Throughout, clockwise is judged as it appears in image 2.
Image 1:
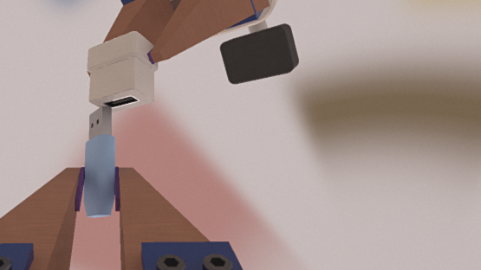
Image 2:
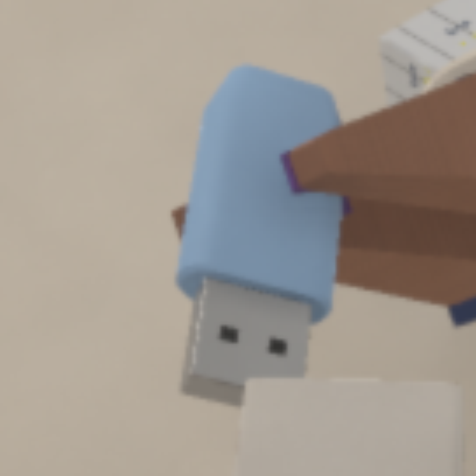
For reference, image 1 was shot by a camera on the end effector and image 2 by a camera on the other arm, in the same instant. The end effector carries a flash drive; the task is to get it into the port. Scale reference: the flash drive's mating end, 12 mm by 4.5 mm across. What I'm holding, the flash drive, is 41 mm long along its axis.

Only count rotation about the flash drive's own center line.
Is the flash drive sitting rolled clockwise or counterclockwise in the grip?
Counterclockwise
